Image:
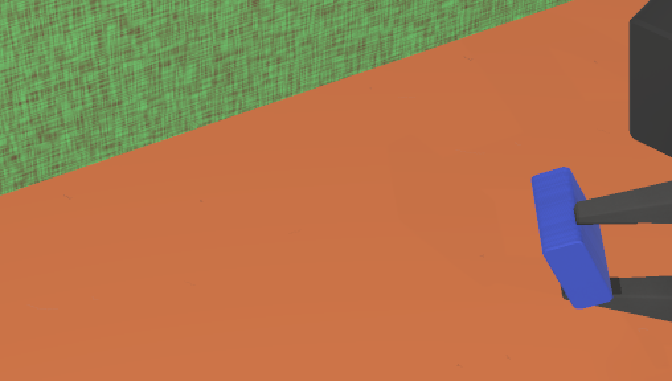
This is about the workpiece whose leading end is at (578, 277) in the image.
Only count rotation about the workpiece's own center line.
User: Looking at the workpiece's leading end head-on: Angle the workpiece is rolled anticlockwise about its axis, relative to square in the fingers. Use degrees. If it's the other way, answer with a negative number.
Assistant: 24.6
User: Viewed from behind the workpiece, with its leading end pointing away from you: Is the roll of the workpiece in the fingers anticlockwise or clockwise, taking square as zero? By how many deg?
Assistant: Clockwise, 24.6 degrees
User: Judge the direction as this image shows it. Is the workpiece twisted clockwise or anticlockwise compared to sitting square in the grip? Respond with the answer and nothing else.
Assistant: Anticlockwise
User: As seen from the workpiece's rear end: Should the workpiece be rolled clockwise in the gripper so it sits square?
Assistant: No
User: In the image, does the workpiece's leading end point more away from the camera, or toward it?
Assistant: Toward
